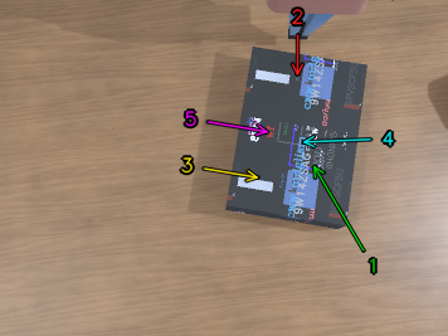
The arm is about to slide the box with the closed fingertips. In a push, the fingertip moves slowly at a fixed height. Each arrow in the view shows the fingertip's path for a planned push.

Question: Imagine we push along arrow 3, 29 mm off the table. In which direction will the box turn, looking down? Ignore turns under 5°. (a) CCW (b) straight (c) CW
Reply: a
